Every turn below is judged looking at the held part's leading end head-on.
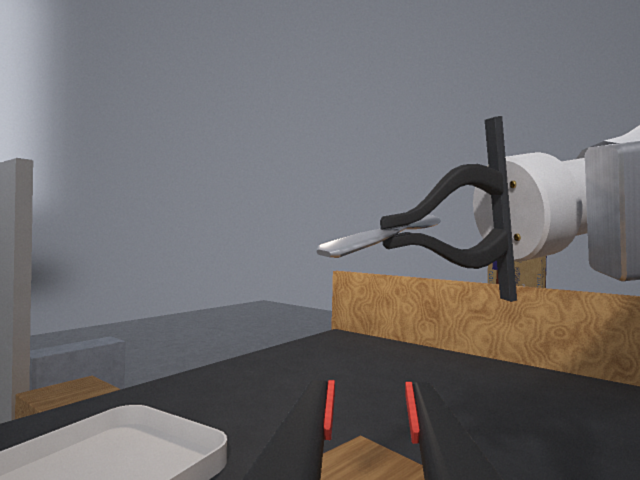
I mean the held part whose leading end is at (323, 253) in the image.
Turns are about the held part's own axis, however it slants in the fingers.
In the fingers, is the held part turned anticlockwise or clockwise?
clockwise
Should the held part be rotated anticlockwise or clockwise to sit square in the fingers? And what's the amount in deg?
10° anticlockwise
